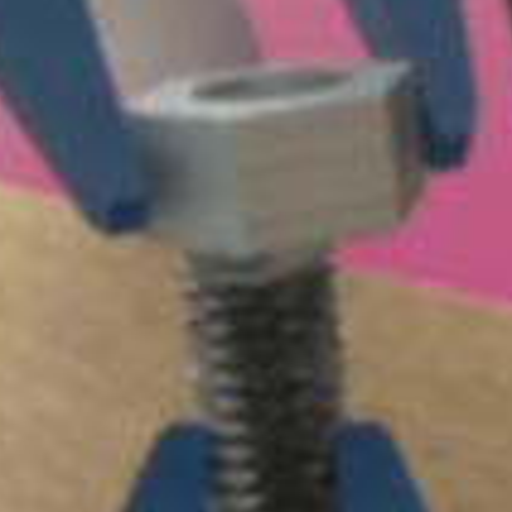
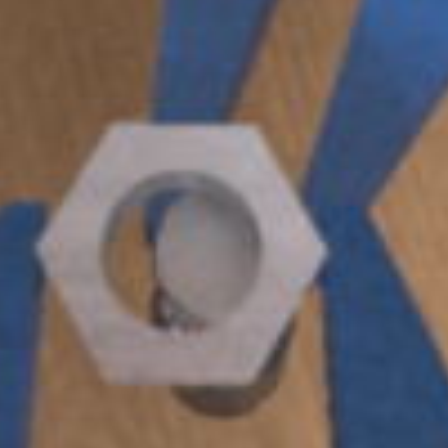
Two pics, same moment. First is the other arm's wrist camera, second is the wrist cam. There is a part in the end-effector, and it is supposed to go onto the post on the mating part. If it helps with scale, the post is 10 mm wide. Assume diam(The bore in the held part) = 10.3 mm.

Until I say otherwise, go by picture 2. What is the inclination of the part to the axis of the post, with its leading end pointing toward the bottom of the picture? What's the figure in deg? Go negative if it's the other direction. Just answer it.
-2

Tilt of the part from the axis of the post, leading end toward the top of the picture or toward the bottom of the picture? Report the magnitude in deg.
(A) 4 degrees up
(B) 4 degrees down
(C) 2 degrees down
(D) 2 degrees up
D

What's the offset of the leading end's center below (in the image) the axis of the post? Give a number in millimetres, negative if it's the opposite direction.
1.0

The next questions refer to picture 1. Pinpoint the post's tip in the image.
[254, 249]

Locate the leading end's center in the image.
[287, 219]

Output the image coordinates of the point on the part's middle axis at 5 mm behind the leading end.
[278, 141]

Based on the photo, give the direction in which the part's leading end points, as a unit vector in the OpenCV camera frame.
[0.12, 0.97, 0.19]

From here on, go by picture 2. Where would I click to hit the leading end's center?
[183, 263]

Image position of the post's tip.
[221, 251]

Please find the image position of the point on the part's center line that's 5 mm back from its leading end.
[182, 255]

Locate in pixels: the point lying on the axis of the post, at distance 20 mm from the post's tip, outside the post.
[220, 201]

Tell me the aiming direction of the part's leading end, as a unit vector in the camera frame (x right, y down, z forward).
[-0.02, 0.27, 0.96]

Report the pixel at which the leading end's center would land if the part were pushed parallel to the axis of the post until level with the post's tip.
[183, 266]

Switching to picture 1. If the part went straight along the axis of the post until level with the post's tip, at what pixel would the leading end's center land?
[289, 238]
